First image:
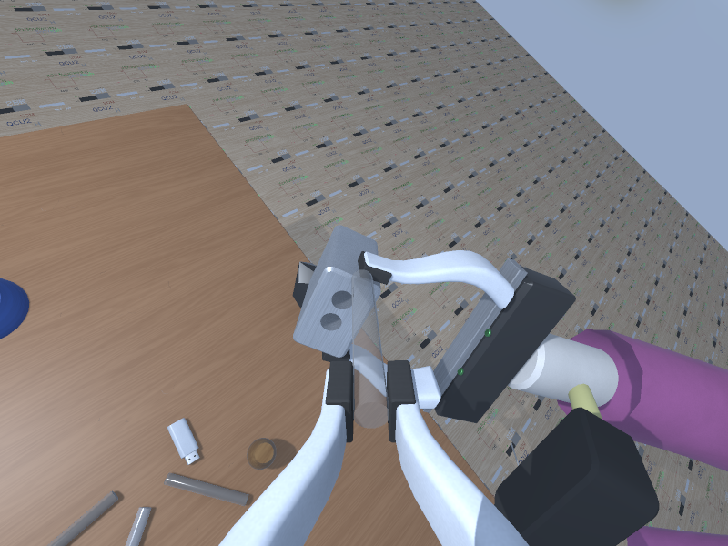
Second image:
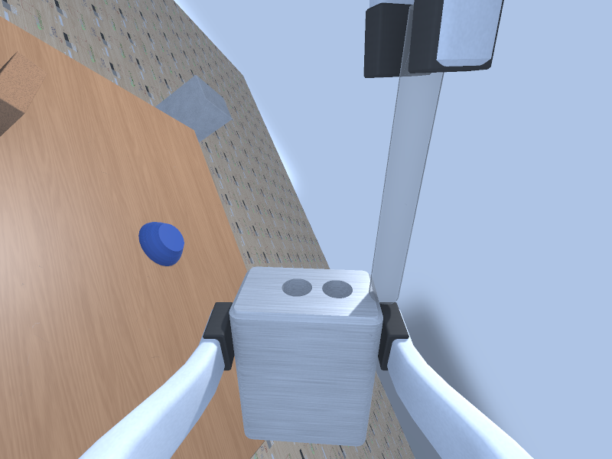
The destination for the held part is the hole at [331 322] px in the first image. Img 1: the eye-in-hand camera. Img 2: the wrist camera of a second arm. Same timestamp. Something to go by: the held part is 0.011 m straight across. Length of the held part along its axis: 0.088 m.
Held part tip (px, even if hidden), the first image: x=362, y=278
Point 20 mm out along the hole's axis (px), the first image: x=327, y=344
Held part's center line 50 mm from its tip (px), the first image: x=366, y=336
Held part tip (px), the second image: x=383, y=295
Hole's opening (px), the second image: x=297, y=287
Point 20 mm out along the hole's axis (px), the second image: x=296, y=241
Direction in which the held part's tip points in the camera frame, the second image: [-0.02, 0.90, 0.45]
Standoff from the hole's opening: 0.4 mm
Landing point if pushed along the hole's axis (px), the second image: x=383, y=296
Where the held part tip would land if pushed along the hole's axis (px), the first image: x=362, y=277

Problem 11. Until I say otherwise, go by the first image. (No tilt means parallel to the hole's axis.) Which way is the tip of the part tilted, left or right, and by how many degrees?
Left, 2 degrees

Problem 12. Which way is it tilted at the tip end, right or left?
left

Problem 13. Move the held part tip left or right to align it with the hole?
Left

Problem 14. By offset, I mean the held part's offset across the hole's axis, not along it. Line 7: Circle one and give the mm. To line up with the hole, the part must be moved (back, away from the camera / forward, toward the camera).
Back, away from the camera, 29.9 mm

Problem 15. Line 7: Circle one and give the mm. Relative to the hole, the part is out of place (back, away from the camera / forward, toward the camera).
Forward, toward the camera, 29.9 mm
